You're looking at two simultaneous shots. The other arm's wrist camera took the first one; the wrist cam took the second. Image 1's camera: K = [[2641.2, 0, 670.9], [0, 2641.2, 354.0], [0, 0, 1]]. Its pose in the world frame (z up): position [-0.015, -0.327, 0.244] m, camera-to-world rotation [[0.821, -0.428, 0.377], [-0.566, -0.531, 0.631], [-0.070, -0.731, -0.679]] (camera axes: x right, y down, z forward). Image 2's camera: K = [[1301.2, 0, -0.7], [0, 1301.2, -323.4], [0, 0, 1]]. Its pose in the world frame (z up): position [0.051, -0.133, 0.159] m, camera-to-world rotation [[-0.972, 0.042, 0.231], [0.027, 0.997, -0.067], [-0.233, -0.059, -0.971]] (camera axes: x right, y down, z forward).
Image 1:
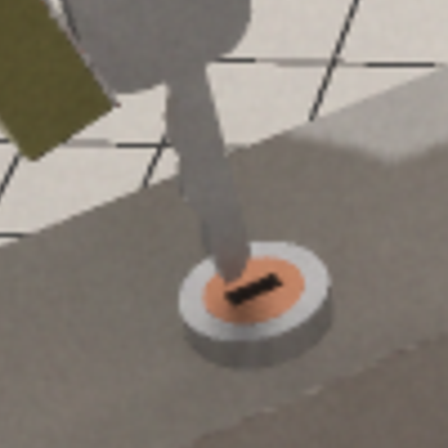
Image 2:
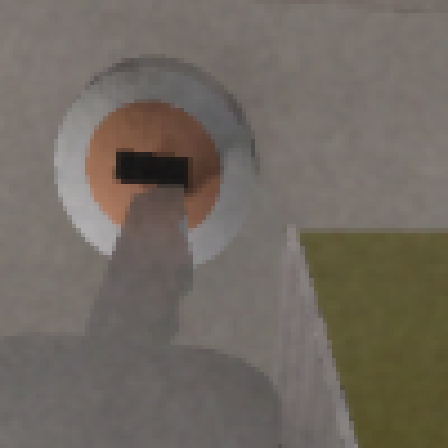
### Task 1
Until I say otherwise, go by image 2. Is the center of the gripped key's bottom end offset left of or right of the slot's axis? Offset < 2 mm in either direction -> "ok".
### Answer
Right
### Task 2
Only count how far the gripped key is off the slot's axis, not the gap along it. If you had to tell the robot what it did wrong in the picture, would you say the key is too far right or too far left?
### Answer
I'd say it's too far right.
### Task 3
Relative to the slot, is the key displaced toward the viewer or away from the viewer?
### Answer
Away from the viewer
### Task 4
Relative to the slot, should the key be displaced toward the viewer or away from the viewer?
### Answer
Toward the viewer
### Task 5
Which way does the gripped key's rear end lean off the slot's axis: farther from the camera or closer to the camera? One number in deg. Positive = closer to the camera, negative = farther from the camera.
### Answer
-1
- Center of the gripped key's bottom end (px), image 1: [229, 277]
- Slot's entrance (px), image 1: [253, 290]
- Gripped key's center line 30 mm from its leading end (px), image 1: [175, 71]
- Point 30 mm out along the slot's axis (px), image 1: [205, 88]
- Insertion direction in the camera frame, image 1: [0.07, 0.73, 0.68]
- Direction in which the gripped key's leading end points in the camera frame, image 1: [0.09, 0.74, 0.66]
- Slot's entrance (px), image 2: [152, 169]
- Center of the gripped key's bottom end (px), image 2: [172, 199]
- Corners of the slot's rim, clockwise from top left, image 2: [116, 149], [190, 157], [189, 190], [115, 181]
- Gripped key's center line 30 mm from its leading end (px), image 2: [127, 363]
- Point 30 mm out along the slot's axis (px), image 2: [99, 306]
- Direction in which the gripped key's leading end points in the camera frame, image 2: [0.23, 0.03, 0.97]
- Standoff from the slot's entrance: 2 mm
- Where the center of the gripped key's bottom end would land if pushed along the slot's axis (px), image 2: [174, 192]
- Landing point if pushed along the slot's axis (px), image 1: [231, 288]
